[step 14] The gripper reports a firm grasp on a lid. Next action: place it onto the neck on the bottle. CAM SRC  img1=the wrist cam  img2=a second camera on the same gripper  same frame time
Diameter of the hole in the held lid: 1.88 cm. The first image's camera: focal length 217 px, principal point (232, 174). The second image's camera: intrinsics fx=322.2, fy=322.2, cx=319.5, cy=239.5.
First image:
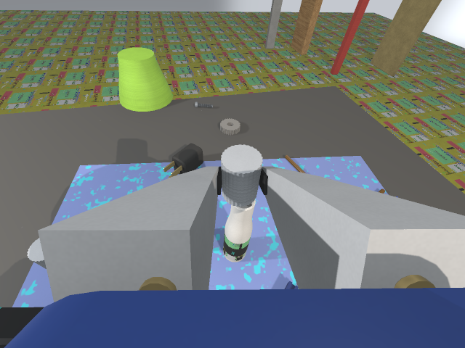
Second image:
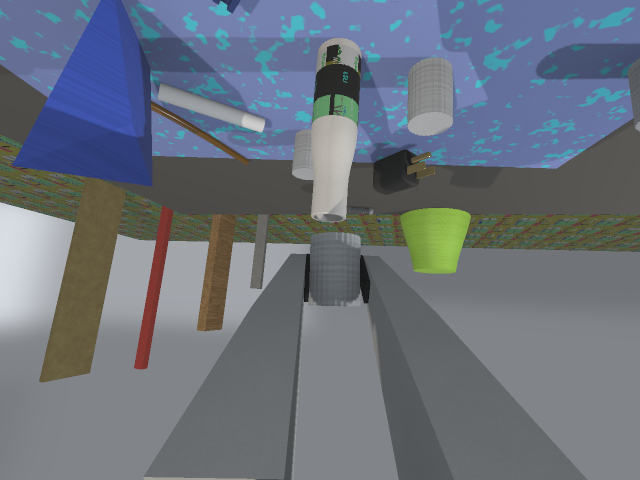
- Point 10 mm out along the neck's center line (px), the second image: (326, 238)
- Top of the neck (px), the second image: (328, 217)
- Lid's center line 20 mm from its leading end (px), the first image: (240, 172)
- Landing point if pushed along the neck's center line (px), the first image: (238, 200)
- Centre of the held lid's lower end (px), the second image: (335, 237)

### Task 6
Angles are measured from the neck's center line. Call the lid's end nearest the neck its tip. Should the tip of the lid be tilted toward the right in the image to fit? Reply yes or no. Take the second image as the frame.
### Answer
yes

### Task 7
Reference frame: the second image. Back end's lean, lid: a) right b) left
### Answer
a
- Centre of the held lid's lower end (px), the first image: (239, 192)
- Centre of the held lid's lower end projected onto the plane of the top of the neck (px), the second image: (336, 218)
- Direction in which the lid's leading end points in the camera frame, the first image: [-0.02, 0.66, 0.75]
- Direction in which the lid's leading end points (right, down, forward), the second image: [0.02, -0.98, 0.20]
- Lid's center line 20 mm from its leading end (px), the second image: (334, 279)
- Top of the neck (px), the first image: (243, 200)

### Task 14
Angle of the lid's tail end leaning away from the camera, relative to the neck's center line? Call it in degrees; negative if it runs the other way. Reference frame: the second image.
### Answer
0
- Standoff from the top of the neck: 9 mm

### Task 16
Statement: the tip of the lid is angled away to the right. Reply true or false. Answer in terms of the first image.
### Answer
true

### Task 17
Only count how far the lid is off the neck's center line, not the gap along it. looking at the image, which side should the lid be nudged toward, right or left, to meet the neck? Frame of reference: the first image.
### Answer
right

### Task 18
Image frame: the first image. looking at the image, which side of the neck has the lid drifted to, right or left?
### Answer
left
